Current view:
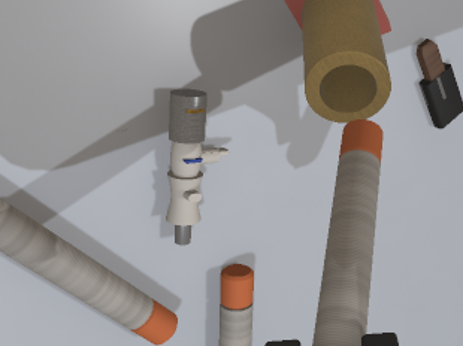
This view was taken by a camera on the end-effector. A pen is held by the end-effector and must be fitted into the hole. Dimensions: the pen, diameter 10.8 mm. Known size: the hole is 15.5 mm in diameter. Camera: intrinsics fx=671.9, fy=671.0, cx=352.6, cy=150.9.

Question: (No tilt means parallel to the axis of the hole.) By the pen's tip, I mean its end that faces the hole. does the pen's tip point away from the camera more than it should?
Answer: no
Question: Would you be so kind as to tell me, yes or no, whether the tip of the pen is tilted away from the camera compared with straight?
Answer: No
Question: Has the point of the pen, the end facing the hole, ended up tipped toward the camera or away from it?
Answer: Toward the camera
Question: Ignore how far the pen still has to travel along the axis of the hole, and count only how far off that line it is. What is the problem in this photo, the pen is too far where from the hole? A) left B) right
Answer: B
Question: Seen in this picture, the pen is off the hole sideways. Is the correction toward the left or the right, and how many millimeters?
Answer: Toward the left, 2 mm
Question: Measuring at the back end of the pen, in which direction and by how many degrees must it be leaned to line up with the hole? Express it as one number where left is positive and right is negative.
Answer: -10°
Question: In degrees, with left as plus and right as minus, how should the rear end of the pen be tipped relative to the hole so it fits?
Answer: -10°
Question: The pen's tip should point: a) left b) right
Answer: a
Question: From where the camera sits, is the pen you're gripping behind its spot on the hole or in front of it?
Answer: Behind
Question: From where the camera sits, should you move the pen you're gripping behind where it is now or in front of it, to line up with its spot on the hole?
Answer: In front
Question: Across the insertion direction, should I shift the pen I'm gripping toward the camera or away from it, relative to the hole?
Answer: I should shift it toward the camera.
